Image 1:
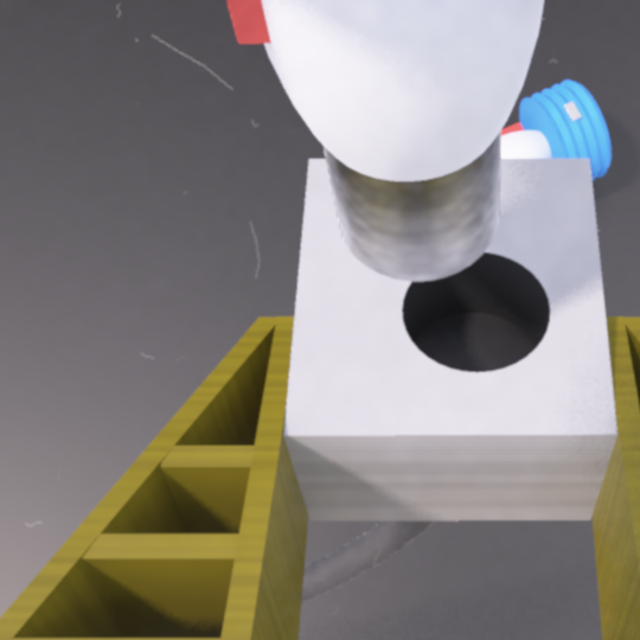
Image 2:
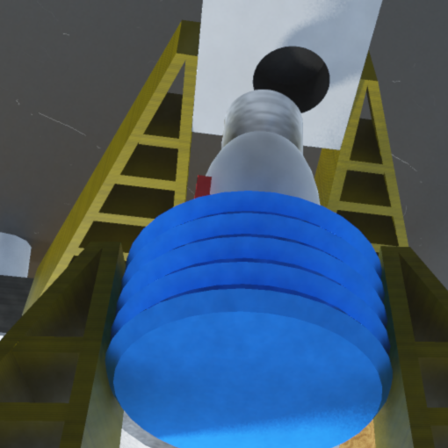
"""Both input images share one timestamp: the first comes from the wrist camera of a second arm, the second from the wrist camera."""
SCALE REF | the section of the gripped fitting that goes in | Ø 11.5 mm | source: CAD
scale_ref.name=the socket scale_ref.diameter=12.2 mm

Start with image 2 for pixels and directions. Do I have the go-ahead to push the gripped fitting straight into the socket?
No. Shift the gripped fitting 4.3 mm right and 0.5 mm away from the camera. Then slide it straight in.
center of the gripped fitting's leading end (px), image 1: (419, 220)
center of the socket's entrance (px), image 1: (476, 309)
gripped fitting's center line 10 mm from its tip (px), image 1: (410, 113)
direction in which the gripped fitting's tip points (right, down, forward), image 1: [0.03, 0.48, 0.87]
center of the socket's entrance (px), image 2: (291, 81)
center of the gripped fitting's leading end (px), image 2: (263, 122)
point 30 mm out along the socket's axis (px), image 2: (296, 211)
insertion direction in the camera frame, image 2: [0.00, -0.77, 0.64]
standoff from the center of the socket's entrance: 11.1 mm
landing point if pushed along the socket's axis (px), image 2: (263, 79)
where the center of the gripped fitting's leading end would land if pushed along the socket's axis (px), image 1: (423, 312)
